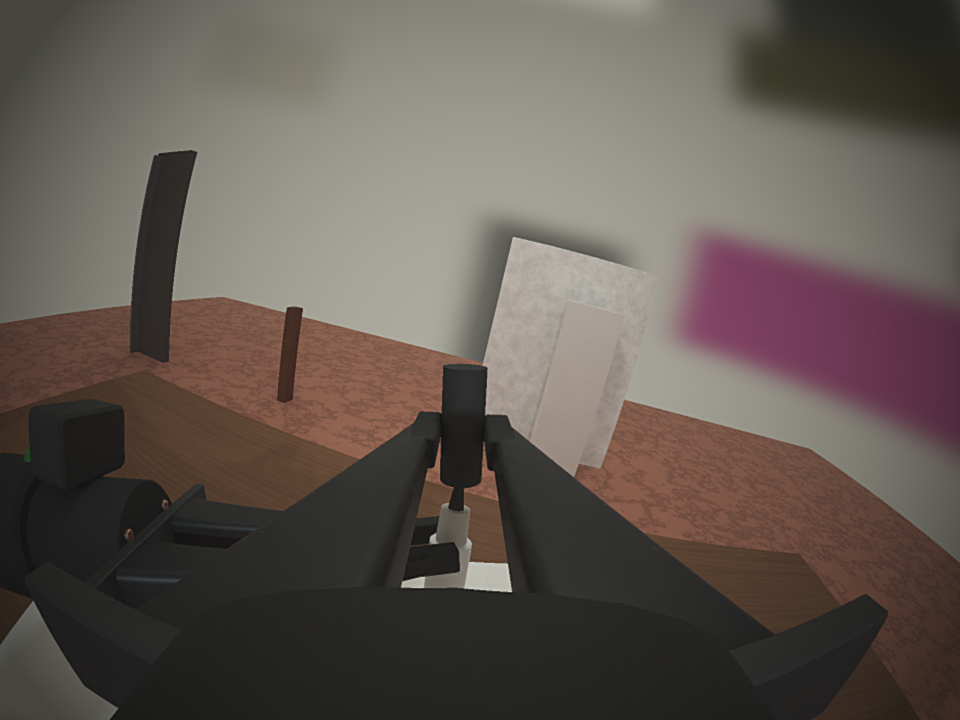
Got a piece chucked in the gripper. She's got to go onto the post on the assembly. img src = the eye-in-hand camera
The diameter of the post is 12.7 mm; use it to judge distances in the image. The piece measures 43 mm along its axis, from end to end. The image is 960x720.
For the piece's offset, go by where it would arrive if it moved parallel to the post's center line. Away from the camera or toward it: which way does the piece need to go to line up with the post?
away

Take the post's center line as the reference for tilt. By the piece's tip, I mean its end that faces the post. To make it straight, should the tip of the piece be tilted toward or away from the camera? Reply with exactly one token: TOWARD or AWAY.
TOWARD

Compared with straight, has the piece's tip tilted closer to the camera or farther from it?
Farther from the camera.

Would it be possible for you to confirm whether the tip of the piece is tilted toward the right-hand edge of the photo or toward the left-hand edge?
It is tilted toward the right-hand edge.

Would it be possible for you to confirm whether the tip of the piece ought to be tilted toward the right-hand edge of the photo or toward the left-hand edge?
It ought to be tilted toward the left-hand edge.

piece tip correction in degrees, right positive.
-5.6
